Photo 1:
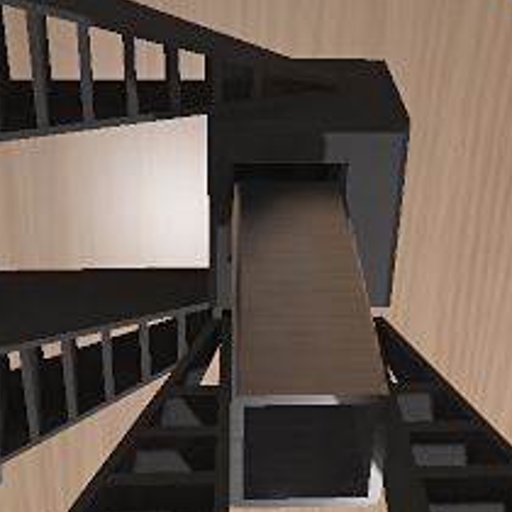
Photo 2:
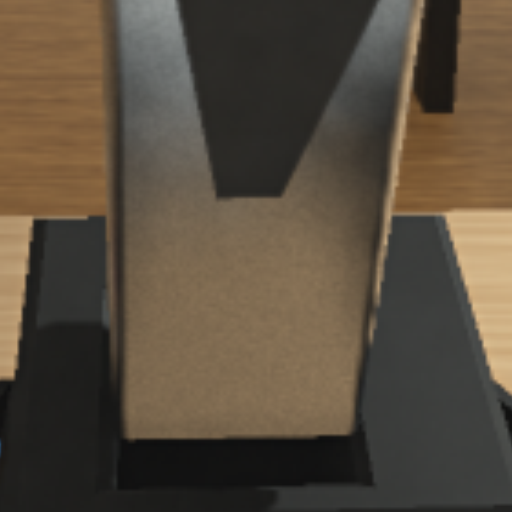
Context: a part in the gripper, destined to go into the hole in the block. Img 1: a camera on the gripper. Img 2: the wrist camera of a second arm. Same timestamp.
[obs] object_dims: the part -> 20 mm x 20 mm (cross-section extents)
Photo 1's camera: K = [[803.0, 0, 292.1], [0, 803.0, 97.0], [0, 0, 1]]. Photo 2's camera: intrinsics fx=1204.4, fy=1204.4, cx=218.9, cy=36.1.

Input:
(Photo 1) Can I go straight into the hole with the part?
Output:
Yes. It's lined up and straight, so push it straight in.
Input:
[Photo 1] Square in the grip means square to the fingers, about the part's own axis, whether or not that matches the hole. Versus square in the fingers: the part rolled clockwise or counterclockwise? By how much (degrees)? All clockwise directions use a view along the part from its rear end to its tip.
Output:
0°
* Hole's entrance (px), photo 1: (285, 212)
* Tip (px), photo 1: (287, 227)
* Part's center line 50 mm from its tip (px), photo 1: (307, 446)
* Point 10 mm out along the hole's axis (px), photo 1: (288, 243)
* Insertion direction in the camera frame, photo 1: [-0.06, -0.42, 0.90]
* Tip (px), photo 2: (230, 340)
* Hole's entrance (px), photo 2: (228, 378)
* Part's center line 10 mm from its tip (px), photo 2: (235, 256)
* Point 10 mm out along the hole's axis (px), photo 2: (232, 299)
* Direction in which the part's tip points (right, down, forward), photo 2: [-0.03, 0.83, 0.56]
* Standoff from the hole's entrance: 5.0 mm
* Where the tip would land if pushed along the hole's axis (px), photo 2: (228, 378)
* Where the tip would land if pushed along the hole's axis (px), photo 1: (285, 212)
